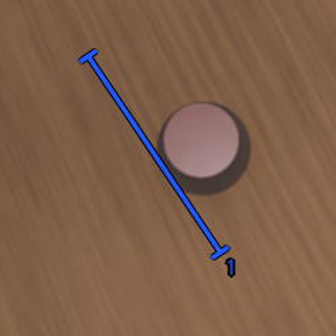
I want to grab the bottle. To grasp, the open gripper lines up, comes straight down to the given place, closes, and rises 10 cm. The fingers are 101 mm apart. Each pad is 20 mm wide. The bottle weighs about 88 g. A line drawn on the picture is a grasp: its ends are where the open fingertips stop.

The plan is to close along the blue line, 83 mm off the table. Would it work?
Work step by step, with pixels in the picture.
Open fingertips: (88, 56) and (220, 252)
Way in: clear.
The fingers overlap it by 18 mm from their tips.
They only catch its edge, so the first finger pushes it aside.
Answer: No
